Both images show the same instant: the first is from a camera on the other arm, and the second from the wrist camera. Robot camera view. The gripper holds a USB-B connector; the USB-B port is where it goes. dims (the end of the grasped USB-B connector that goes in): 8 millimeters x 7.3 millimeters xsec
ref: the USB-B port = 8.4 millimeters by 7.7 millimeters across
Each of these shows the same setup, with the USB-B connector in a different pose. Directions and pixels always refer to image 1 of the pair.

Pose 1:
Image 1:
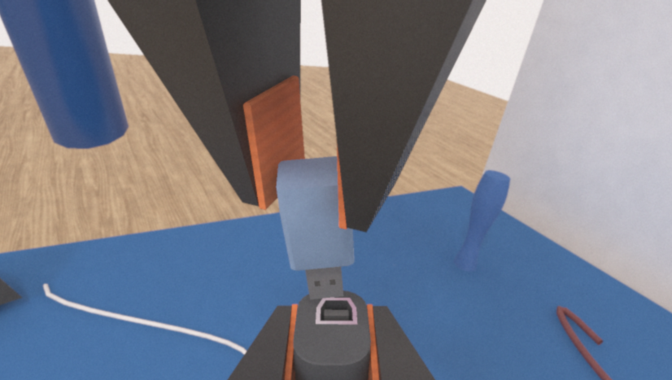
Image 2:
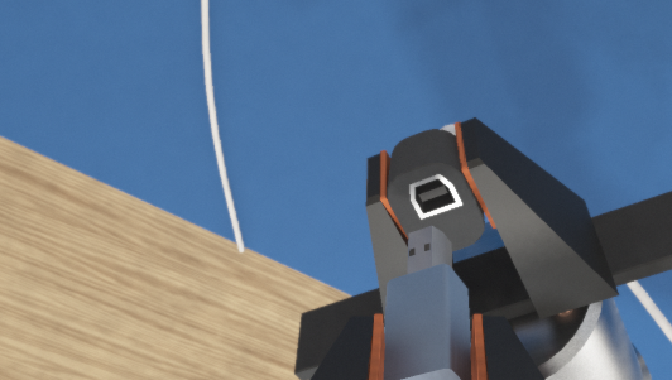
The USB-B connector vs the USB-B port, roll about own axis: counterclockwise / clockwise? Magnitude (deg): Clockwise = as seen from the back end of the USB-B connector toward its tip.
counterclockwise, 3.1 deg
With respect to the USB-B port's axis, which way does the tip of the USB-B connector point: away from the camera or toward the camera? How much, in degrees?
away, 11.0 deg
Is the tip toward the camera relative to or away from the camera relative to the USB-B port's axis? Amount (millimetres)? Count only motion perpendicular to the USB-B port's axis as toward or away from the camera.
toward, 3.1 mm
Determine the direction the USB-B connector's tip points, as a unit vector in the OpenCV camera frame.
[0.06, 0.79, 0.61]
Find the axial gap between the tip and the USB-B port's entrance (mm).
10.5 mm

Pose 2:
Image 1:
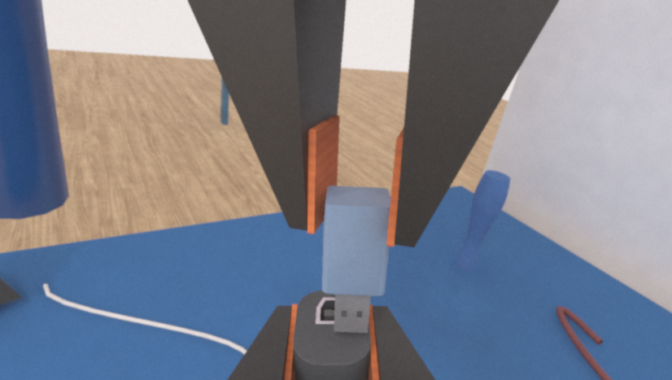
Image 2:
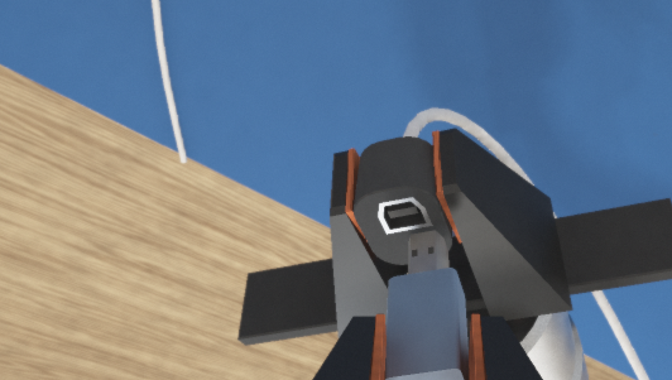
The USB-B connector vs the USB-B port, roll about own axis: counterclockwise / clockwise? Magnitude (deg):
clockwise, 2.0 deg
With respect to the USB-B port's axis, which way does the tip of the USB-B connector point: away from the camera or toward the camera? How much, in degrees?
toward, 2.7 deg
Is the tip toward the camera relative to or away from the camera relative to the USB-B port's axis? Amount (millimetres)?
toward, 7.0 mm
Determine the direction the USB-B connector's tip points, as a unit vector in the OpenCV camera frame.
[-0.04, 0.91, 0.41]
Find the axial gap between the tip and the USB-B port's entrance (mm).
2.7 mm

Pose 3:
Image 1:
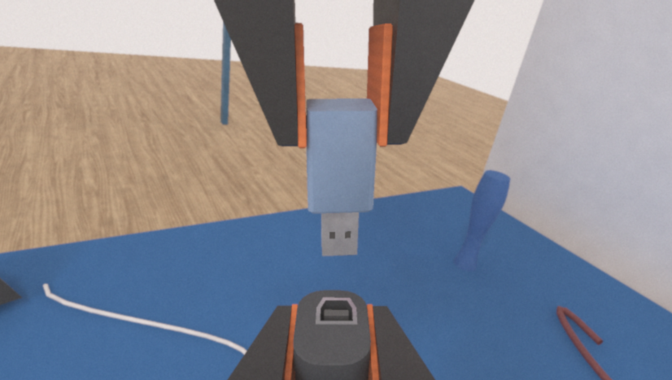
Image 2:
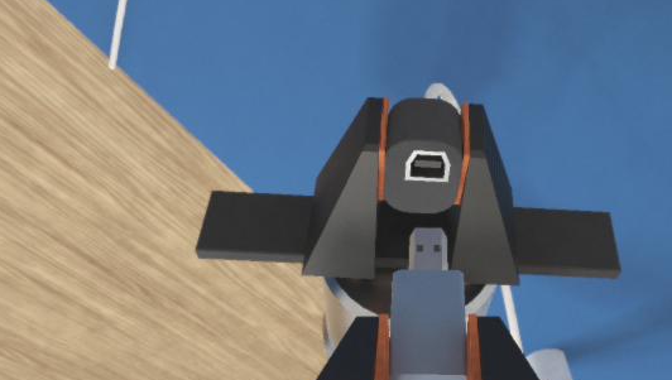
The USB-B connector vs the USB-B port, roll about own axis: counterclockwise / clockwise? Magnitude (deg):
counterclockwise, 4.4 deg
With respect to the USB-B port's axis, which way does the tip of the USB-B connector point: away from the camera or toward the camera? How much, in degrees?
0.0 deg
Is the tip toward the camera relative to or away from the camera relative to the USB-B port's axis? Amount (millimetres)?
toward, 1.5 mm
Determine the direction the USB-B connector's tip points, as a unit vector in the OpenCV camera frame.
[-0.02, 0.89, 0.45]
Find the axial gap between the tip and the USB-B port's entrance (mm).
21.0 mm

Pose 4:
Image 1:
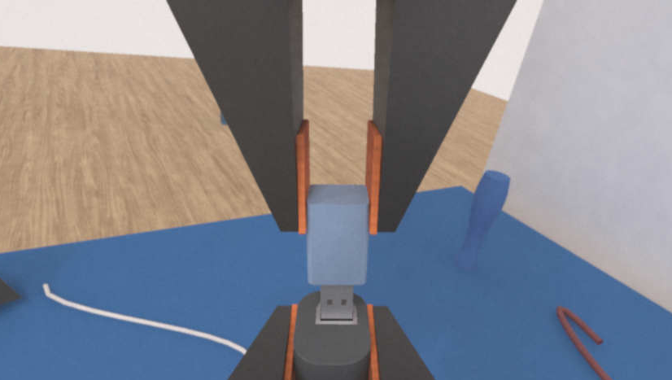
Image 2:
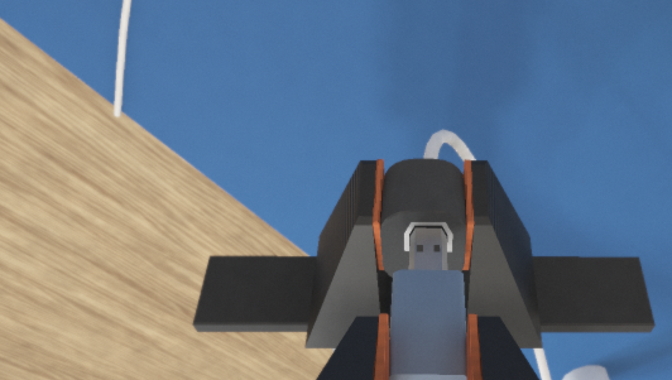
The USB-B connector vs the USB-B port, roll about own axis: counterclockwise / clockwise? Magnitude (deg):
0.0 deg
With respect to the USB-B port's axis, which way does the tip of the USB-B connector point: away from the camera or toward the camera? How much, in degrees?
0.0 deg
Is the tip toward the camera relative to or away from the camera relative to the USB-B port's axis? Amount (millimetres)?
0.0 mm
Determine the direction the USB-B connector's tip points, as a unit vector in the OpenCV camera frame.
[-0.02, 0.89, 0.45]
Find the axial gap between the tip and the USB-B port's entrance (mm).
0.3 mm
